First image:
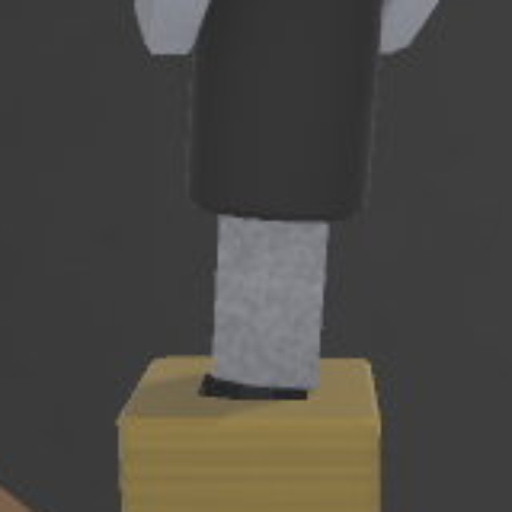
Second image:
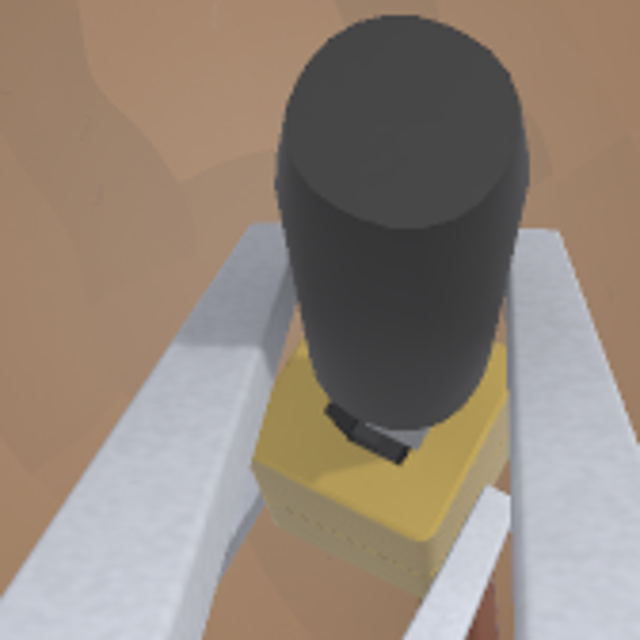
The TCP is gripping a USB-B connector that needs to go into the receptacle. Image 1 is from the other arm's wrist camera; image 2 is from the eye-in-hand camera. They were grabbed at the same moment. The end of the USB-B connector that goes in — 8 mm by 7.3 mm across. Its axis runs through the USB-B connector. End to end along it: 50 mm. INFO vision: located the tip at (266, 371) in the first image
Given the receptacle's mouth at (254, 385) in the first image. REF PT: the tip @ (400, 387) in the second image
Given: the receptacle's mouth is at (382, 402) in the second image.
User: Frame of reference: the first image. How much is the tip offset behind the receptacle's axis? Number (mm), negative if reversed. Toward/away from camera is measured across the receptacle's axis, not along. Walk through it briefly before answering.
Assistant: The first image: tip at (266, 371), receptacle at (254, 385)
The second image: tip at (400, 387), receptacle at (382, 402)
Let g be the gap along the axis, d the offset away from the first image's camera, and s the offset to the right in the first image
s ≈ 0.9 mm
In the first image it looks 1.0 mm out along the axis: 0.97 g + 0.25 d = 1.0
In the second image it looks 1.0 mm out along the axis: 0.33 g + 0.8 d - 0.49 s = 1.0
Solving: g = 0.6 mm, d = 1.5 mm
Answer: 1.5

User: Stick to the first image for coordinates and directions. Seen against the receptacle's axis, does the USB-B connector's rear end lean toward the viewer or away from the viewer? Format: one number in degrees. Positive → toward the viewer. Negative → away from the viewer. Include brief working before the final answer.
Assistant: If it were straight, the USB-B connector would be seen about 76° from end-on
It's seen about 72° from end-on
Its rear end leans 76 - 72 = 4° toward the viewer, so its tip points away from the viewer
Answer: 4

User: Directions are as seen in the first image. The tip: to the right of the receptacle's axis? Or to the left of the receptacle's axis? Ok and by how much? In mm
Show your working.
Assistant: Tip at (266, 371), receptacle at (254, 385)
Gap along the axis ≈ 0.6 mm
Pushed straight in, it lands at (266, 379)
Its miss has a component of 12.0 px to the right
Scale that way ≈ 14.05 px/mm
Offset = 12.0 / 14.05 = 0.9 mm
Answer: right, 0.9 mm

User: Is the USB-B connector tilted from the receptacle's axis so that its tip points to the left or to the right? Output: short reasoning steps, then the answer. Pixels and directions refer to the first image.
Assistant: Tip at (266, 371)
20 mm back along its center line: (283, 90)
If it were straight, that would be at (263, 89)
The difference has a component of 19.4 px to the right
At about 14.6 px/mm, that's 19.4 / 14.6 = 1.3 mm
Its rear end leans asin(1.3 / 20) = 4° that way, so its tip points to the left
Answer: left
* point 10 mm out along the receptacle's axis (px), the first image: (252, 244)
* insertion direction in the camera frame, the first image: [0.00, 0.97, 0.22]
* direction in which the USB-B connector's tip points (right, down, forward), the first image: [-0.07, 0.96, 0.29]
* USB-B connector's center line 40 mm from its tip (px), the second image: (402, 196)
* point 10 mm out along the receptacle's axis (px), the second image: (377, 357)
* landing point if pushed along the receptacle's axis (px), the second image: (400, 390)

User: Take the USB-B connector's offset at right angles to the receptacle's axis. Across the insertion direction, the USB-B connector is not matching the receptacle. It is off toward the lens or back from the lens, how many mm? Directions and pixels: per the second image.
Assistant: Back from the lens, 0.9 mm.

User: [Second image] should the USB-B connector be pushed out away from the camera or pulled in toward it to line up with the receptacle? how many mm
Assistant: pulled in toward the camera, 0.9 mm

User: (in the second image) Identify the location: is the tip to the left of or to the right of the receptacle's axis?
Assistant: right

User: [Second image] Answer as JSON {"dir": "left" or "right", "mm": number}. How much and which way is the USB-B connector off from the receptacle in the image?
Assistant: {"dir": "right", "mm": 1.5}
